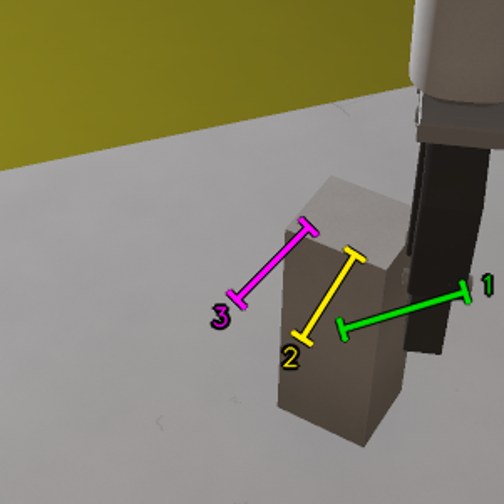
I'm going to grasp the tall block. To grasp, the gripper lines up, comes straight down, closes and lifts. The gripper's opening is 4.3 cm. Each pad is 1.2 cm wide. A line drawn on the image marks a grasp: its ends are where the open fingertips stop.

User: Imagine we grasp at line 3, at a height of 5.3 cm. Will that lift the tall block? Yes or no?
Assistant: No
